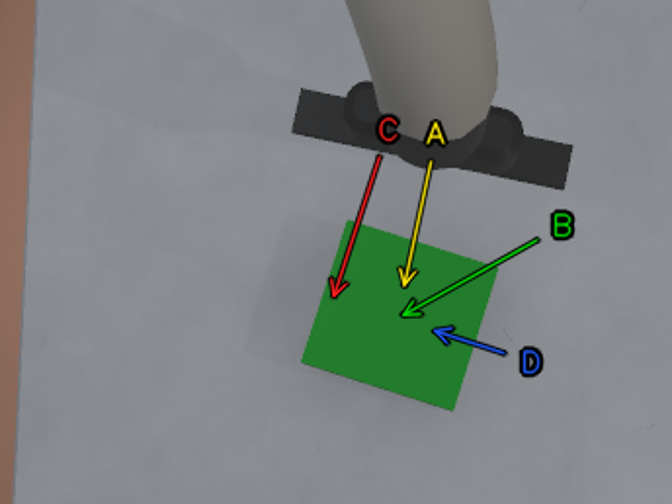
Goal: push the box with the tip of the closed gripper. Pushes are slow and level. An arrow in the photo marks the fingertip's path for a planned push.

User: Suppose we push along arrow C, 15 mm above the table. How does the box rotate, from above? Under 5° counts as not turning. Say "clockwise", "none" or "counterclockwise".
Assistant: counterclockwise
